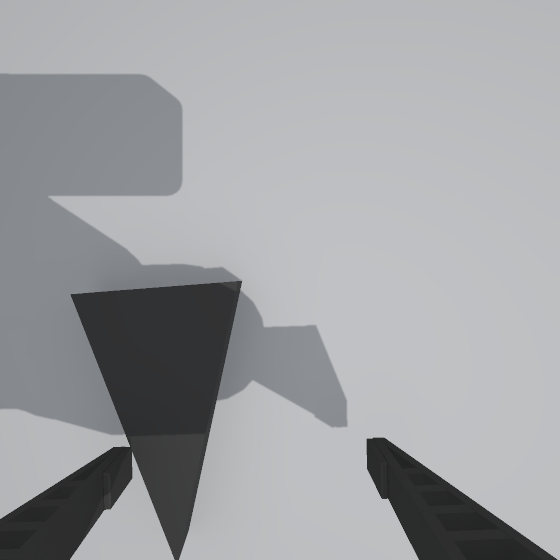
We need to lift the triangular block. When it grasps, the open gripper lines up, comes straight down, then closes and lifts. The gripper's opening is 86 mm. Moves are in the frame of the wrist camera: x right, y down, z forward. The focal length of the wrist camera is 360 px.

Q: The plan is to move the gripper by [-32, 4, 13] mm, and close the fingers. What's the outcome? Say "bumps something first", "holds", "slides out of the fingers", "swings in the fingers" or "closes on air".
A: holds

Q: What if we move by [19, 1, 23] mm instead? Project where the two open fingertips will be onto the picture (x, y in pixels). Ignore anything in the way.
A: [199, 438] and [397, 431]

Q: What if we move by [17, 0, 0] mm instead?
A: [179, 462] and [412, 453]

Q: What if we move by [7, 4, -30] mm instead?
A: [113, 530] and [415, 518]

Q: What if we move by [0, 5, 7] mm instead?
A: [139, 466] and [362, 458]

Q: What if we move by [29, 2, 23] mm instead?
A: [221, 441] and [420, 433]

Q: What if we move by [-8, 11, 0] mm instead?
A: [110, 493] and [344, 484]
